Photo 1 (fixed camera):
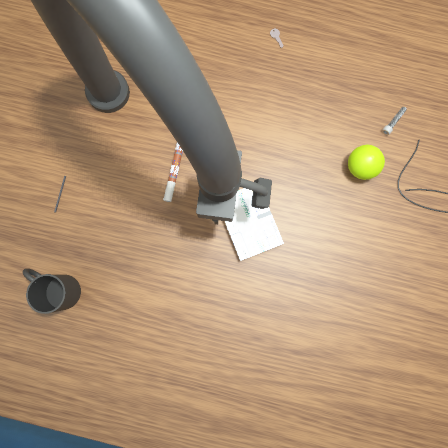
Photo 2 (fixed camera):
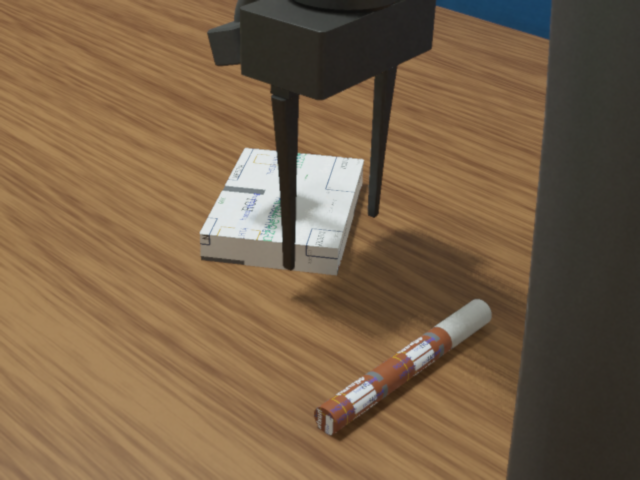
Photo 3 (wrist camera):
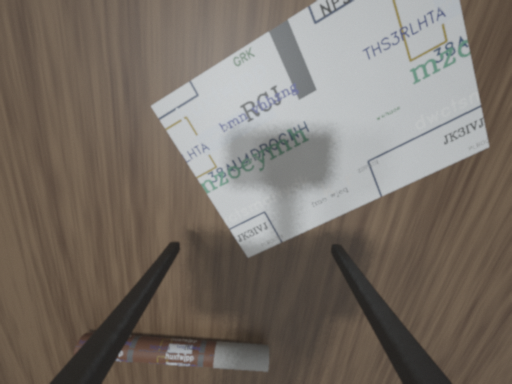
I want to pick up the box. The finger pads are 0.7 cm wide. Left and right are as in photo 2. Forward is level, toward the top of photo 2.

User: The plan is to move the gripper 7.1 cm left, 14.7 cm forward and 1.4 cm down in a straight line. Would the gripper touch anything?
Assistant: Yes
